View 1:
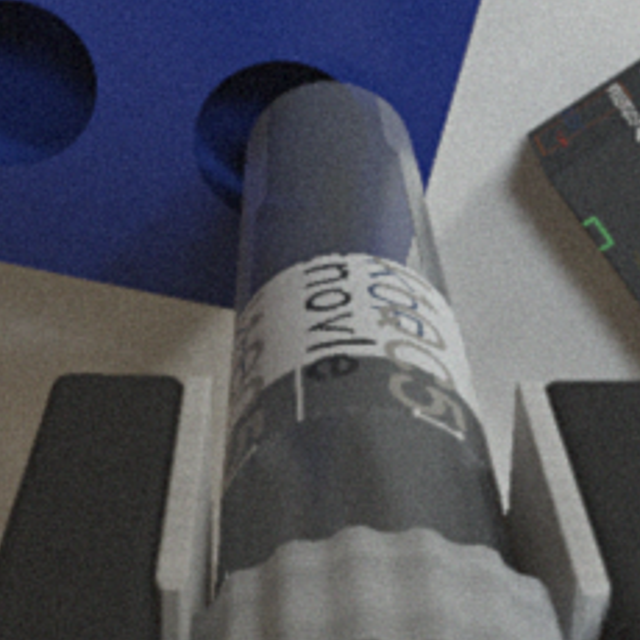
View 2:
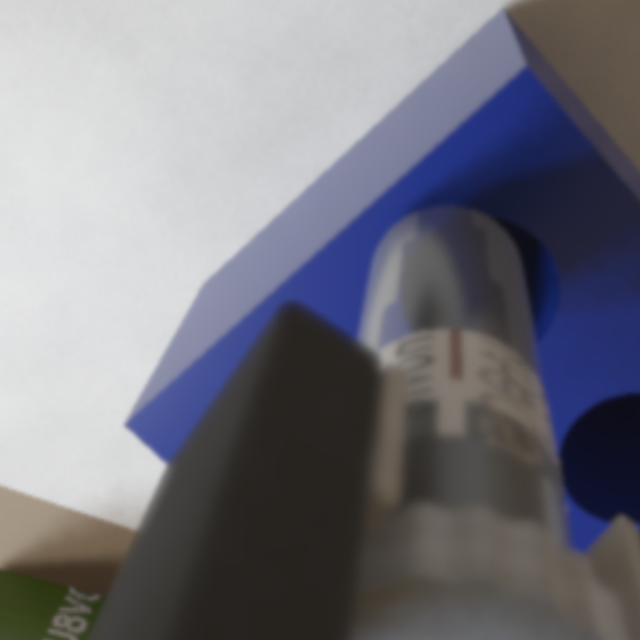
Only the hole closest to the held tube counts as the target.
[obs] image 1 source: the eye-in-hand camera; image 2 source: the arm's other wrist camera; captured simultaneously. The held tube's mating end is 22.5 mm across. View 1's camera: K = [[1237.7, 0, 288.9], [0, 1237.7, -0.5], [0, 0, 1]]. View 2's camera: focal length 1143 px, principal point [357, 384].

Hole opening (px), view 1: [280, 143]
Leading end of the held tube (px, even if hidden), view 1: [328, 157]
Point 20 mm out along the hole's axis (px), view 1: [279, 205]
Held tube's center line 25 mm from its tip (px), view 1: [336, 242]
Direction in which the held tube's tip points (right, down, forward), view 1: [0.00, -0.28, 0.96]
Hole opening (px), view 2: [480, 294]
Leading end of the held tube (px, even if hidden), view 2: [446, 277]
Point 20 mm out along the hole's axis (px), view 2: [484, 344]
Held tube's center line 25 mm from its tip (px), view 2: [446, 341]
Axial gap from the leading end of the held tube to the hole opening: 4.2 mm
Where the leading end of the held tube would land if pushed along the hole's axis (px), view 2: [446, 268]
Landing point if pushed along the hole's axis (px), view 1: [328, 145]

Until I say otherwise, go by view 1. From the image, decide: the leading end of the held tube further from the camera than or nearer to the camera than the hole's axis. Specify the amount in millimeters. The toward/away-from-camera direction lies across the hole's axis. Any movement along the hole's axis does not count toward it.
0.5 mm further

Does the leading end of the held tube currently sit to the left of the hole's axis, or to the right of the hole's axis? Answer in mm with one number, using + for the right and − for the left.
6.6

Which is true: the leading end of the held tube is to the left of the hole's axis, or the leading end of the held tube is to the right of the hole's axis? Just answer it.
Right

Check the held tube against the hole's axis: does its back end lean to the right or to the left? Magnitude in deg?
0 degrees

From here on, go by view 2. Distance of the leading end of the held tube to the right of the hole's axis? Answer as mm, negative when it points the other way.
-5.0

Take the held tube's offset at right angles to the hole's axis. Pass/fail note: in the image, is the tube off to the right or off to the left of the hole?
Off to the left
